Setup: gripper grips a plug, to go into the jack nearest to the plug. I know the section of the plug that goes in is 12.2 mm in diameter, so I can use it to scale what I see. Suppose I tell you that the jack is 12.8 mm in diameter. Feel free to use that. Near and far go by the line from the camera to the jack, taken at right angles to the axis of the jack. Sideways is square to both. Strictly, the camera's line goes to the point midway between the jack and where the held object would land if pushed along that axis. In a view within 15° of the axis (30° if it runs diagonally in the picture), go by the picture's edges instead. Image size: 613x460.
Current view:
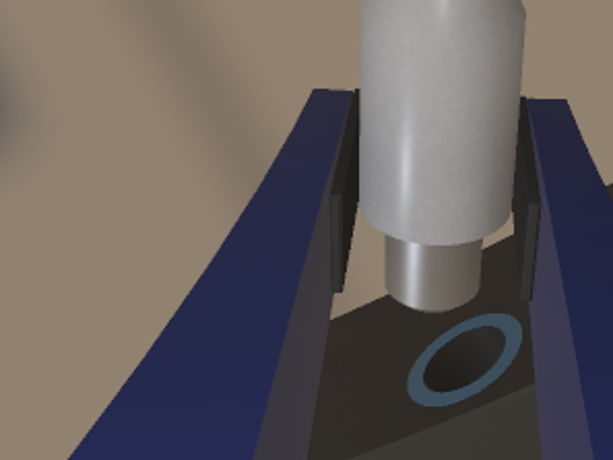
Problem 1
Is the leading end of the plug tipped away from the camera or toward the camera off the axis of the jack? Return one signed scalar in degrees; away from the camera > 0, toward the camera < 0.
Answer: +16
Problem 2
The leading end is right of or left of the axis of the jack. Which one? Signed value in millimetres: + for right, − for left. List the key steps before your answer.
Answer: Leading end at [431, 293], jack at [464, 358]
Gap along the axis ≈ 11.4 mm
Pushed straight in, it lands at [476, 352]
Its miss has a component of 13.4 px right
Scale that way ≈ 7.41 px/mm
Offset = 13.4 / 7.41 = 1.8 mm
Answer: +1.8
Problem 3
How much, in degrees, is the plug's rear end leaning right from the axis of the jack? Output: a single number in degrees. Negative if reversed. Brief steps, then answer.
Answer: Leading end at [431, 293]
30 mm back along its center line: [440, 87]
If it were straight, that would be at [302, 111]
The difference has a component of 123.6 px right
At about 8.38 px/mm, that's 123.6 / 8.38 = 14.7 mm
Its rear end leans asin(14.7 / 30) = 29° that way, so its leading end points left
Answer: +29
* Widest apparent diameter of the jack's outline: 94 px
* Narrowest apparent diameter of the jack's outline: 48 px
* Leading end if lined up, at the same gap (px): [419, 299]
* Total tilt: 33°
